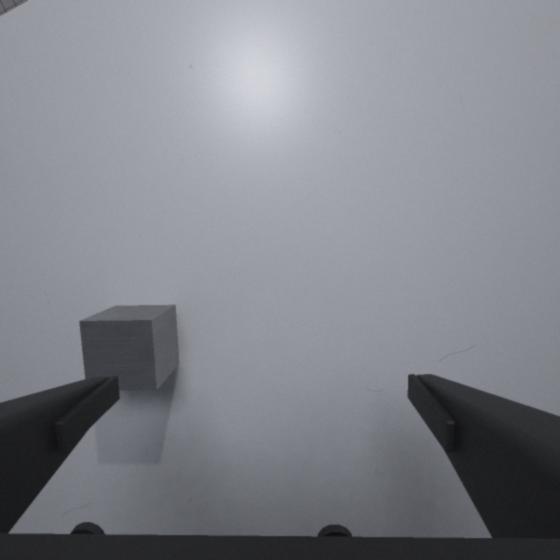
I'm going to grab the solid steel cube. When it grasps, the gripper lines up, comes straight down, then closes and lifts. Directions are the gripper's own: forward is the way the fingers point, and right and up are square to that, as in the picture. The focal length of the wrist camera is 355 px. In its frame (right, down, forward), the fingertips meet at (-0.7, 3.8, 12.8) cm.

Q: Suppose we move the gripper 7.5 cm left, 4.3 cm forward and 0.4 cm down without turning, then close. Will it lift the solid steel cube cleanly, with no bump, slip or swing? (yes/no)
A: no

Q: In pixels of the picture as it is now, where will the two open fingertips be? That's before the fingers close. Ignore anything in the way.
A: (12, 357) and (220, 356)

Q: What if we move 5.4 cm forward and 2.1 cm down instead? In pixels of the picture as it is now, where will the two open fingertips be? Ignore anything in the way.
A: (172, 380) and (372, 379)

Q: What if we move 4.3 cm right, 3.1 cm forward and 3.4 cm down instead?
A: (249, 426) and (478, 426)

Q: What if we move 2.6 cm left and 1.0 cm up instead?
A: (47, 361) and (334, 358)

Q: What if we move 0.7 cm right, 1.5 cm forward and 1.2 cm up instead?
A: (151, 341) and (412, 338)
